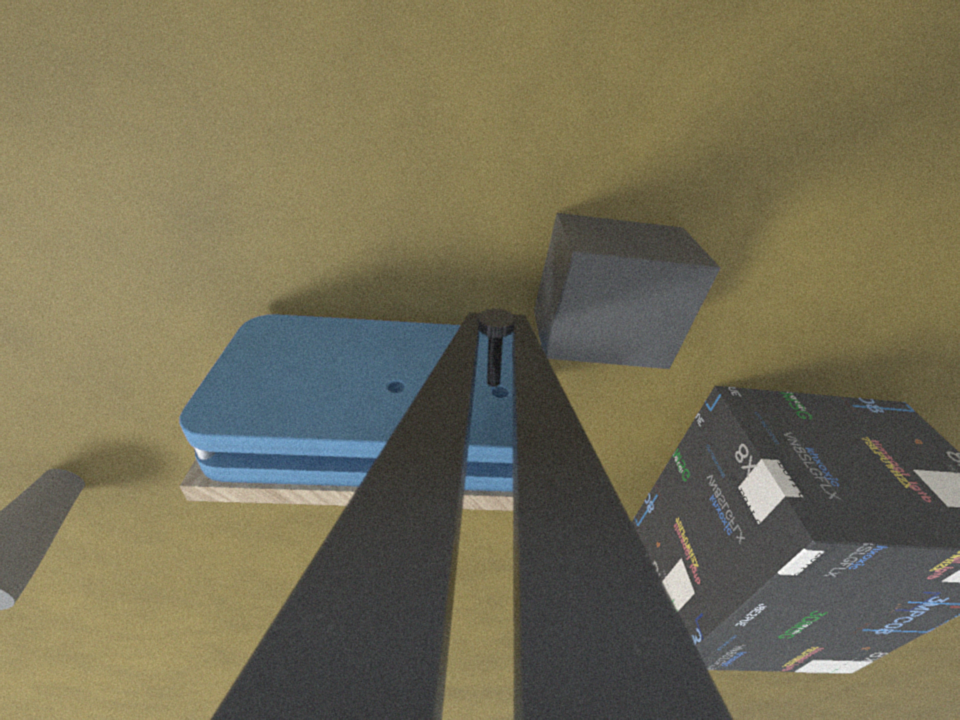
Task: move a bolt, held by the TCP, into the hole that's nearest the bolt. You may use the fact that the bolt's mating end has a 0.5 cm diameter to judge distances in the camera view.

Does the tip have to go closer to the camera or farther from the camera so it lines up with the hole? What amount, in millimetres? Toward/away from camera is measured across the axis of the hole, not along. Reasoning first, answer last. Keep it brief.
Tip at x=493, y=383, hole at x=500, y=391
Gap along the axis ≈ 7.1 mm
Pushed straight in, it lands at x=491, y=397
Its miss has a component of 7.8 px closer to the camera
Scale that way ≈ 1.87 px/mm
Offset = 7.8 / 1.87 = 4.2 mm
Final answer: Farther, 4.2 mm
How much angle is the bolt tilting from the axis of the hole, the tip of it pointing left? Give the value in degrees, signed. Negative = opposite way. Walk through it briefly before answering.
Tip at x=493, y=383
20 mm back along its center line: x=495, y=334
If it were straight, that would be at x=499, y=336
The difference has a component of 4.4 px left
At about 3.1 px/mm, that's 4.4 / 3.1 = 1.4 mm
Its rear end leans asin(1.4 / 20) = 4° that way, so its tip points right
Final answer: -4
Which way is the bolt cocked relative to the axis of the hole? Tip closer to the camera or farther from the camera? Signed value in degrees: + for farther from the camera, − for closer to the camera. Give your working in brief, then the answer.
If it were straight, the bolt would be seen about 49° from end-on
It's seen about 51° from end-on
Its rear end leans 51 - 49 = 2° farther from the camera, so its tip points closer to the camera
Final answer: -2
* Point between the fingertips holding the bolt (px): x=496, y=326
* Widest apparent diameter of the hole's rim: 17 px
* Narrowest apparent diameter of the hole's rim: 11 px
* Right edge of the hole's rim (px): x=508, y=392
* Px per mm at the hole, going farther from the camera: 1.8
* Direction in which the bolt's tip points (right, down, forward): [-0.02, 0.81, 0.59]
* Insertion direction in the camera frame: [-0.08, 0.78, 0.62]
